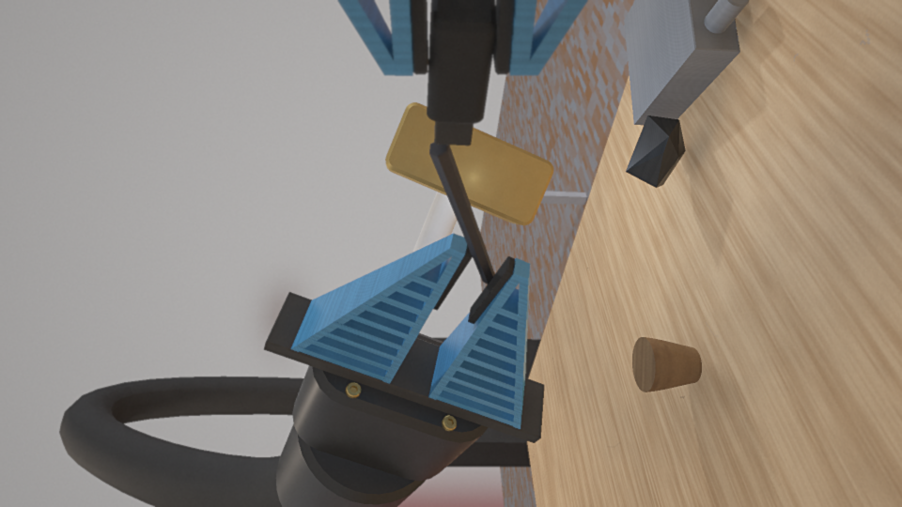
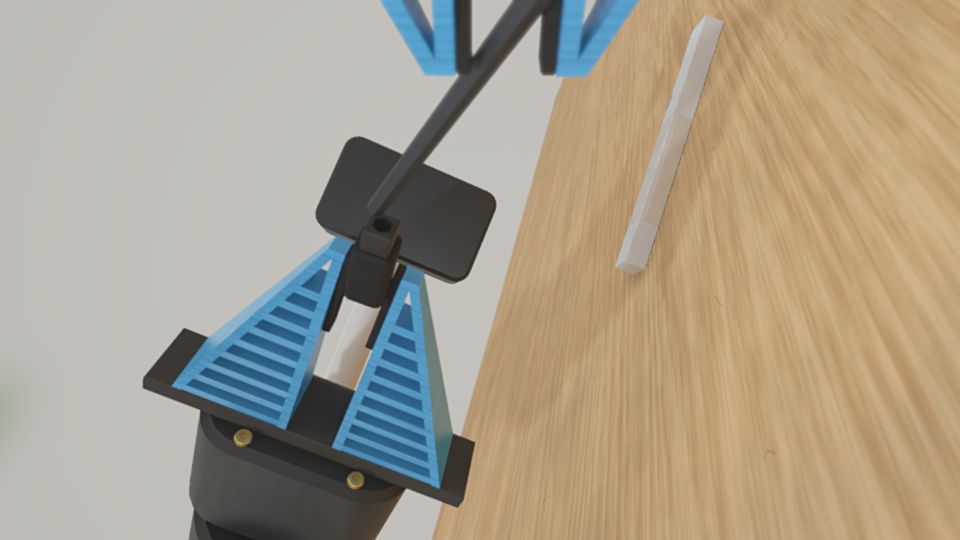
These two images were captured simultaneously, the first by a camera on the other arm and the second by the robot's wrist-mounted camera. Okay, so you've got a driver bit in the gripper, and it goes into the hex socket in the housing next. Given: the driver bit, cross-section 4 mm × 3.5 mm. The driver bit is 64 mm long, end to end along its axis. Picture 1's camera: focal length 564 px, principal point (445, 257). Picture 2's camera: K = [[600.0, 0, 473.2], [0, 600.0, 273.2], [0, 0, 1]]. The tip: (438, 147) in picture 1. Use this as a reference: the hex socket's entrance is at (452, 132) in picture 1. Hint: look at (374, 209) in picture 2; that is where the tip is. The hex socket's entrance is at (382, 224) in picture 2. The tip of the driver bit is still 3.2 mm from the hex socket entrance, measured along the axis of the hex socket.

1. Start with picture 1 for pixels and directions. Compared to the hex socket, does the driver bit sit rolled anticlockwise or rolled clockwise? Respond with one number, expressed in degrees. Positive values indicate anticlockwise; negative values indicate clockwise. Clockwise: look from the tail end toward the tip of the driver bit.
5
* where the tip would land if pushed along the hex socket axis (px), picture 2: (372, 219)
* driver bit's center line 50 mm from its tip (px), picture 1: (481, 258)
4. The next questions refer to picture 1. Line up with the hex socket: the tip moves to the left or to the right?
right
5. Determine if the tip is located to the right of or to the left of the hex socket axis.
left
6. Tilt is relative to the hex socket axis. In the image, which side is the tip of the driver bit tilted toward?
Left
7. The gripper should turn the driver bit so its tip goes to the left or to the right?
So the tip goes to the right.
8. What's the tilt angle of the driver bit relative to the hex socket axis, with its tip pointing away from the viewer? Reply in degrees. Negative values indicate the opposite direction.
-11
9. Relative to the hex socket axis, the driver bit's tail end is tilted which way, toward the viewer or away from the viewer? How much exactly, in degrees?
away, 11°
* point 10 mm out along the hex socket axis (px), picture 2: (389, 191)
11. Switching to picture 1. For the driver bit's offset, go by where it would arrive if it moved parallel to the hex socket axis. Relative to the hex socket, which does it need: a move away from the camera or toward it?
away
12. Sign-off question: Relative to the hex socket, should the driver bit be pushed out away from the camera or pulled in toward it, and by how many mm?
Out away from the camera, 0.6 mm
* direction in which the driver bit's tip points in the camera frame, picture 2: [-0.46, 0.34, 0.82]
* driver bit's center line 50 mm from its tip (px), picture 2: (492, 53)
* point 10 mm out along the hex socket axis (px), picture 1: (449, 172)
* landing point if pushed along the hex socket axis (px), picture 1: (439, 134)
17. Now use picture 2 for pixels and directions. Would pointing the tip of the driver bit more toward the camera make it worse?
No
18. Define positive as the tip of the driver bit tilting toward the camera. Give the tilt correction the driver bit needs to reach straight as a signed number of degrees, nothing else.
13
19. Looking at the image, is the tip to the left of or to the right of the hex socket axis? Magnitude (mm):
left, 2.2 mm
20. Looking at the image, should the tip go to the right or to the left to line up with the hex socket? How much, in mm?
right, 2.2 mm
